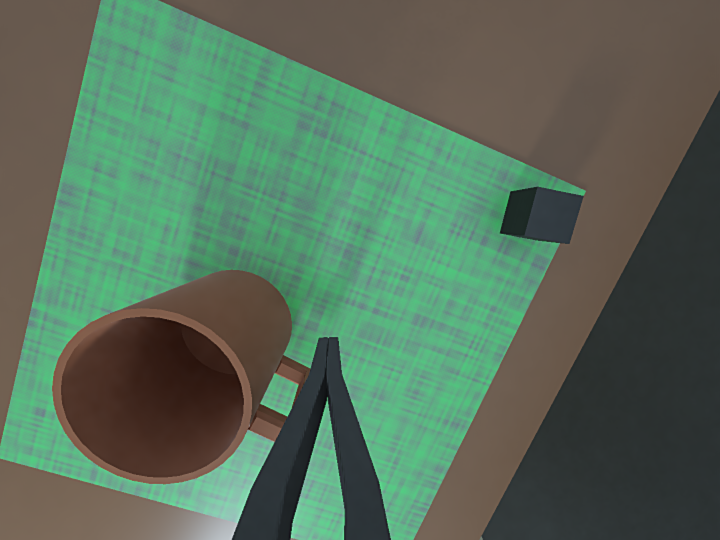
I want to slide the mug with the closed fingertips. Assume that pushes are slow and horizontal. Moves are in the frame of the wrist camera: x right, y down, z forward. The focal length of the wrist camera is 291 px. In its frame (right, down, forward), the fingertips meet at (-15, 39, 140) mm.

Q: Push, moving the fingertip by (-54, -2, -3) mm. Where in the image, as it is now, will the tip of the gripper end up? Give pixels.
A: (214, 348)

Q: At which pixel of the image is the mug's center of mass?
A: (220, 351)

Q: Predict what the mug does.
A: It slides, and turns counterclockwise by about 10° (seen from above).

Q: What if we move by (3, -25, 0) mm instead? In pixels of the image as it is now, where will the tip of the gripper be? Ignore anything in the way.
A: (336, 299)

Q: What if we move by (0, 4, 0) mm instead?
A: (328, 358)

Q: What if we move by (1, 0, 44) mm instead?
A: (337, 331)

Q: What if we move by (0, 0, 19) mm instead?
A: (332, 340)

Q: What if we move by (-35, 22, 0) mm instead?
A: (256, 395)

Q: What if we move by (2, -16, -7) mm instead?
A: (332, 319)

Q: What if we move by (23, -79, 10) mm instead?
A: (375, 192)

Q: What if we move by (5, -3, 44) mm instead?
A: (343, 325)
